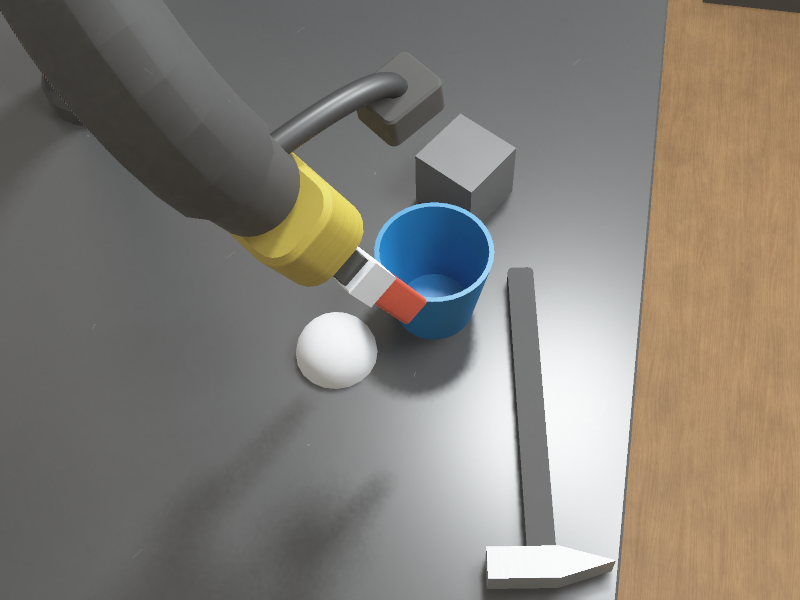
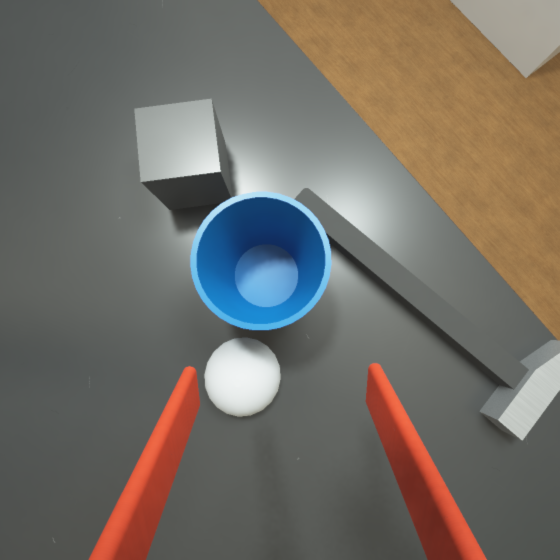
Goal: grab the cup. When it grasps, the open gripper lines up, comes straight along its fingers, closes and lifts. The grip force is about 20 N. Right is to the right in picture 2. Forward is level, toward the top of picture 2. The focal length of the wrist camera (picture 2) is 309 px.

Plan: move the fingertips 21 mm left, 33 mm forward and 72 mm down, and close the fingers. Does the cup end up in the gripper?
No

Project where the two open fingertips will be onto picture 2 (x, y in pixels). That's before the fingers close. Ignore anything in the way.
(198, 310) and (303, 308)

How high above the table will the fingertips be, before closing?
50 mm
